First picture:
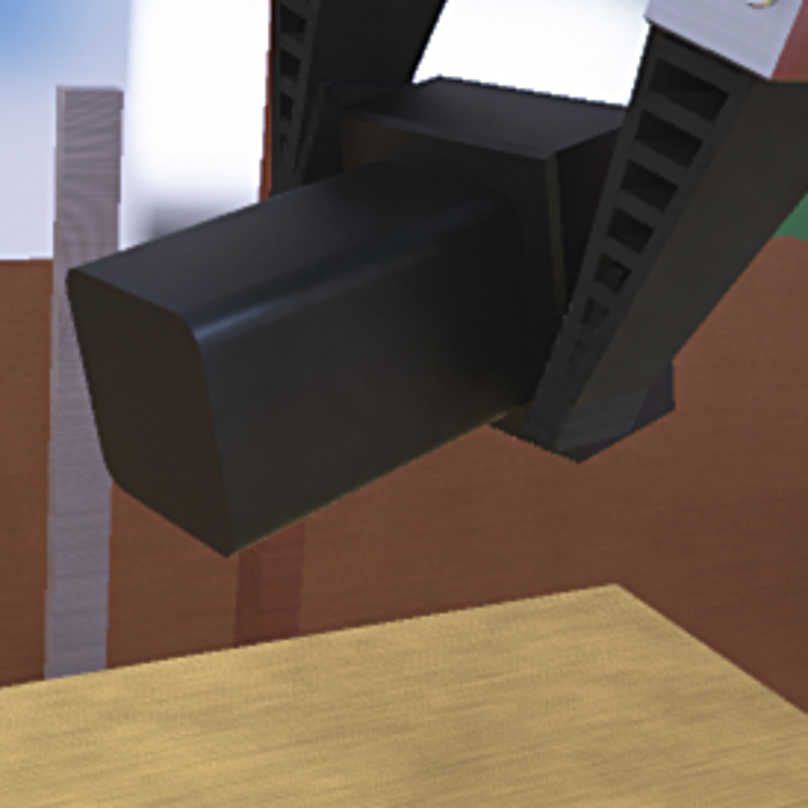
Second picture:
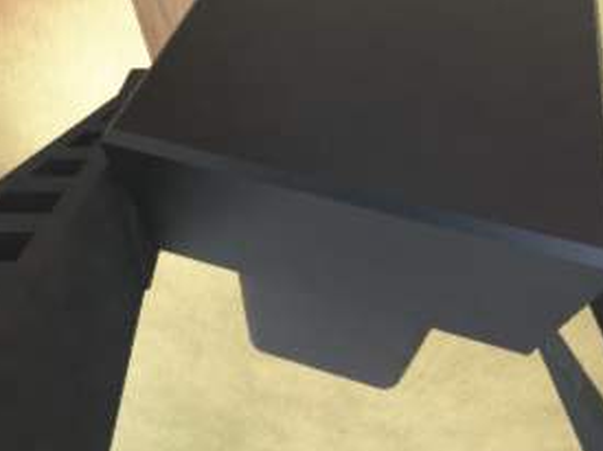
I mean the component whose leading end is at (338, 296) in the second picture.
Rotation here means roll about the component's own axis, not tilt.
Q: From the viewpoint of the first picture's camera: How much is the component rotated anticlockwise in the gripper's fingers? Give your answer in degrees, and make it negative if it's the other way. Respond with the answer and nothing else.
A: 16.9
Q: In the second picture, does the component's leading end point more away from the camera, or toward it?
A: Away
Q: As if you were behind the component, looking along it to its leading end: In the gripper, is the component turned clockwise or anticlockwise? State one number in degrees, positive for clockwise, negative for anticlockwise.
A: 16.9
